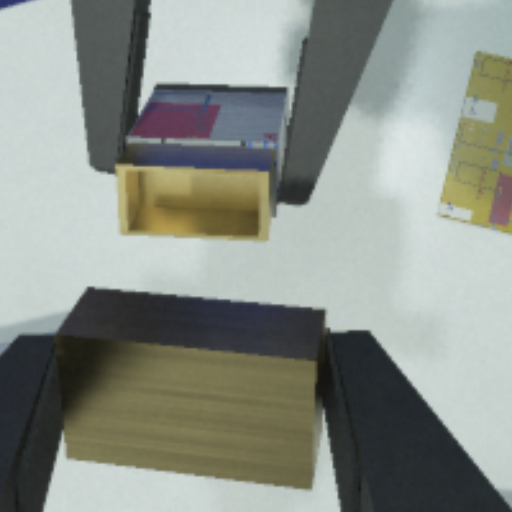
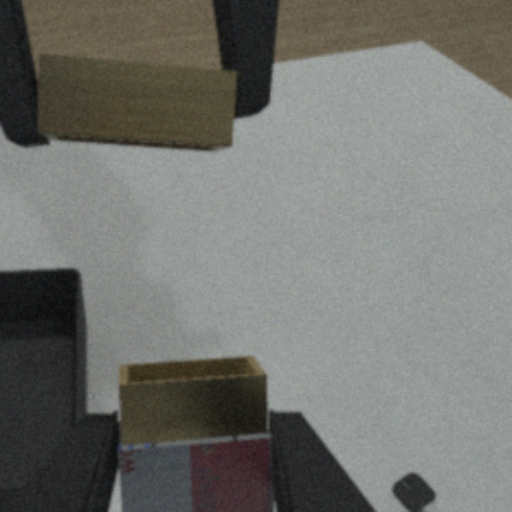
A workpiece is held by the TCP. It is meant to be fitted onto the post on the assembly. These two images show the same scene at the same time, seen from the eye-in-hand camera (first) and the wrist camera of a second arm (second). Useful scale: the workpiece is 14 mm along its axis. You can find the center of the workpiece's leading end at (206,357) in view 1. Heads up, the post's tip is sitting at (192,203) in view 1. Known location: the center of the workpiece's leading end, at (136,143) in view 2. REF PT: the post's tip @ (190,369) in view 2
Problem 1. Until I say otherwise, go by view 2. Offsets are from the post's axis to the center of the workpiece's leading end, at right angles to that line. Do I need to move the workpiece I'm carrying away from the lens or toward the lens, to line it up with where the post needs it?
I need to move it toward the lens.
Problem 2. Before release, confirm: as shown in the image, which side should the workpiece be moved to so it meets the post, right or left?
Right
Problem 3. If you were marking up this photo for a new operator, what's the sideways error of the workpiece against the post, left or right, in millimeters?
Left, 9 mm
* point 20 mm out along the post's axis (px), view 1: (175,251)
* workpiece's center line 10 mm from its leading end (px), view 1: (190,397)
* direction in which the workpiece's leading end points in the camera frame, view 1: [0.20, -0.38, 0.91]
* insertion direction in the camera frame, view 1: [0.11, -0.39, 0.92]
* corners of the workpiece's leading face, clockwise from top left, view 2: (37,133), (232,147), (216,152), (50,140)
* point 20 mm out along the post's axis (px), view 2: (186,274)
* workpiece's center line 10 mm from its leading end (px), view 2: (138,91)
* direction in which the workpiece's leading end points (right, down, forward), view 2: [-0.06, 0.98, 0.17]
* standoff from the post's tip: 46 mm
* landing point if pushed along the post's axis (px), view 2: (147,367)
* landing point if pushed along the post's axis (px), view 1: (237,223)
